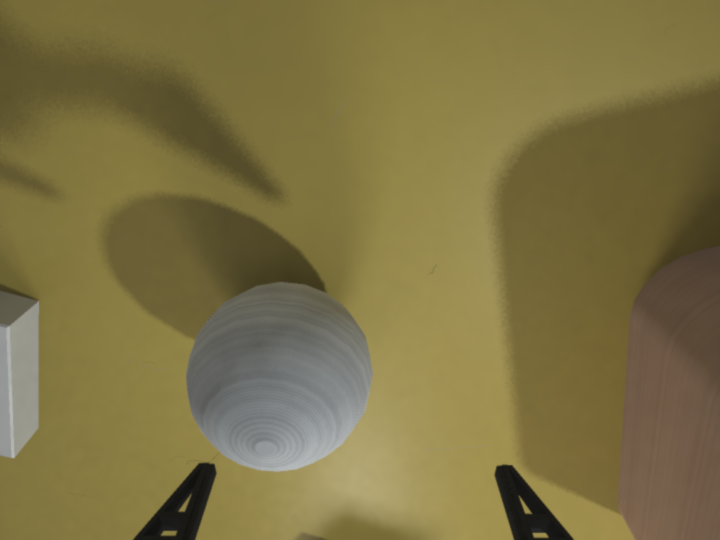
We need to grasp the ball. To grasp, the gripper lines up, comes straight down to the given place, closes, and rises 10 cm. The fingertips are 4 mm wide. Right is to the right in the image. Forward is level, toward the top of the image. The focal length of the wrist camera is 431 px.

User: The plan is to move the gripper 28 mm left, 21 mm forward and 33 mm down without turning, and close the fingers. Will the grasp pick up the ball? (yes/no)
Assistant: no

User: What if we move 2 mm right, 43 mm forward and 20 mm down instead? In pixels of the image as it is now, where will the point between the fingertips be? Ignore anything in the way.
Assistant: (364, 302)
